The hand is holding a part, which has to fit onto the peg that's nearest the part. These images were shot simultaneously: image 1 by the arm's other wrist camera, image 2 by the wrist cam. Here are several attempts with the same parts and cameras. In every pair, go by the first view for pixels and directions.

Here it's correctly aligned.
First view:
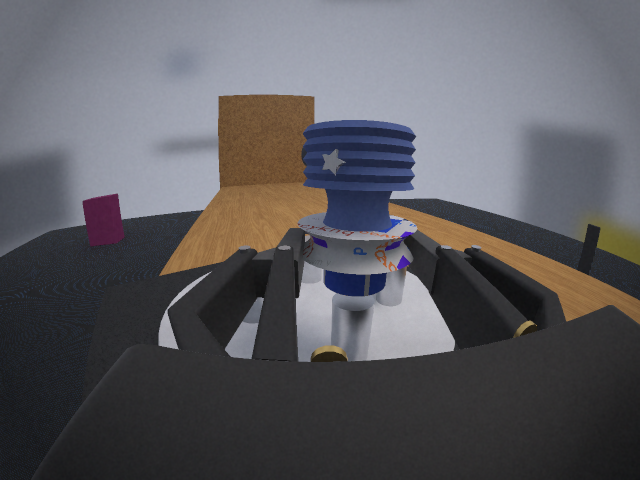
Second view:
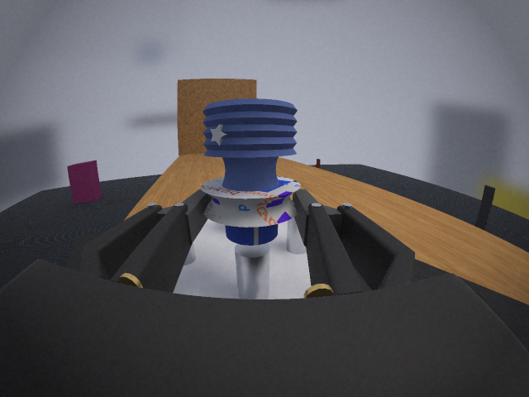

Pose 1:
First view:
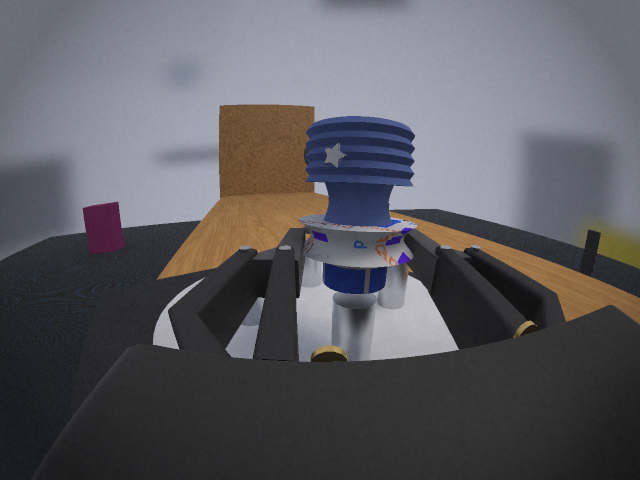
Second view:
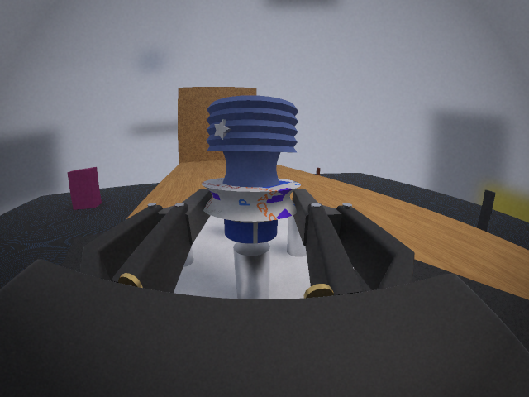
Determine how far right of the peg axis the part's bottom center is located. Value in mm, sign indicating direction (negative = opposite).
-1
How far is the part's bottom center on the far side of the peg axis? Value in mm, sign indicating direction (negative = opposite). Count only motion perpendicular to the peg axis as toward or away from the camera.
2
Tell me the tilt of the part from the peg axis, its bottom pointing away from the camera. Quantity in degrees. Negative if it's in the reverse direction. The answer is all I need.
-2
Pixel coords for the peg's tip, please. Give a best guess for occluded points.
[354, 297]
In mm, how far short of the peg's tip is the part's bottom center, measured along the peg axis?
9 mm

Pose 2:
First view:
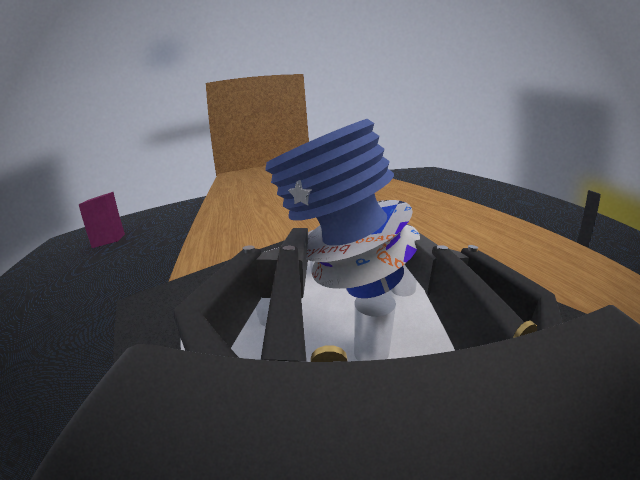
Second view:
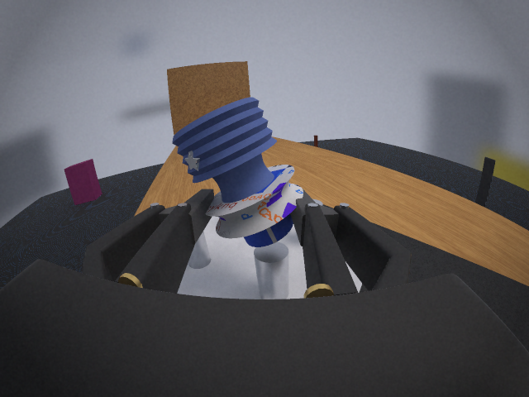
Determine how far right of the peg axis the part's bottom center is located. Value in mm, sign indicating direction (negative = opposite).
-1
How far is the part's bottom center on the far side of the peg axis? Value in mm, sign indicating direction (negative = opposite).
3
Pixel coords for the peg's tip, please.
[375, 302]
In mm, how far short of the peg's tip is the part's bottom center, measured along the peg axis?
15 mm

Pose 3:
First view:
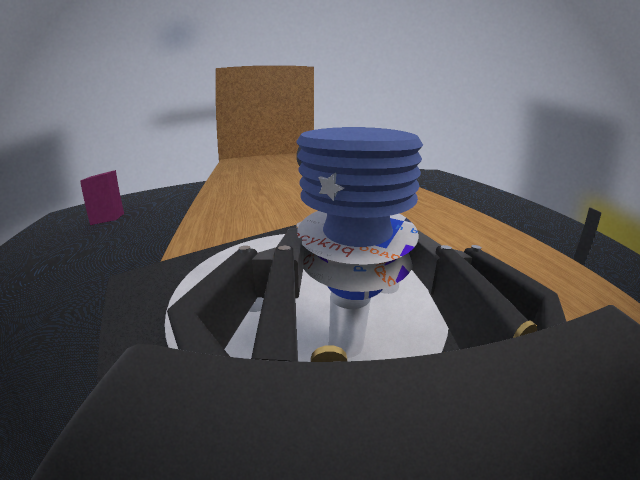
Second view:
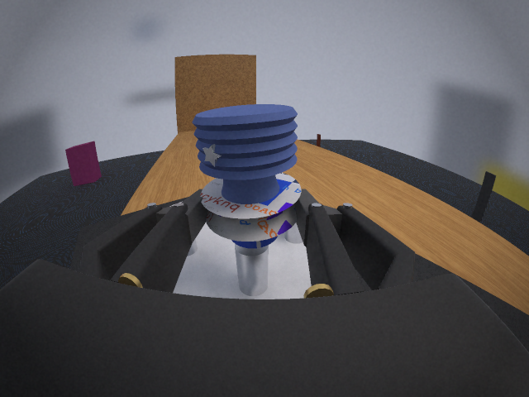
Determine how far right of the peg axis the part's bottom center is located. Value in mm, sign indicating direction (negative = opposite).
2
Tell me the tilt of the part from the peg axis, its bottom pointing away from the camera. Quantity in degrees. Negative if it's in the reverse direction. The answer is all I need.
7
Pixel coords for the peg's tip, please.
[350, 296]
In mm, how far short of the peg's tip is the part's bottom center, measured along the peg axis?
11 mm

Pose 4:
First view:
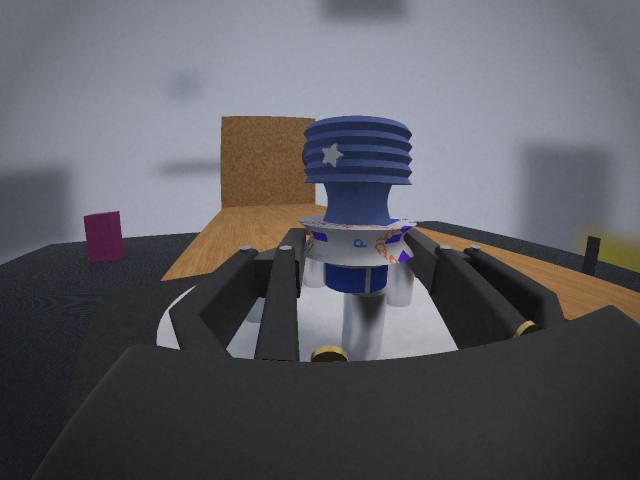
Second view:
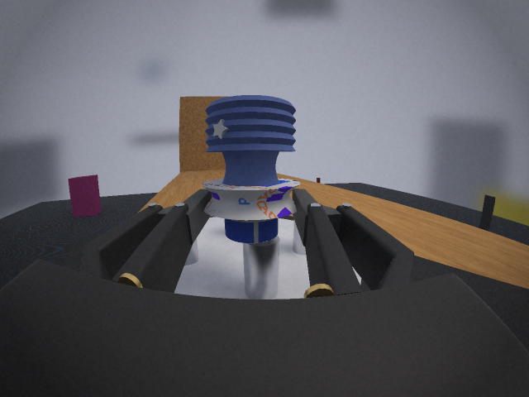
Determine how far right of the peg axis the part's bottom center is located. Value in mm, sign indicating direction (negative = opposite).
-6
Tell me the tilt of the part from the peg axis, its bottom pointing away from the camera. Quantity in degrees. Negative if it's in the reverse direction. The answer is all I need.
0
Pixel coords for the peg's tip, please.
[366, 287]
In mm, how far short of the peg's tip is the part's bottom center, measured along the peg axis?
3 mm
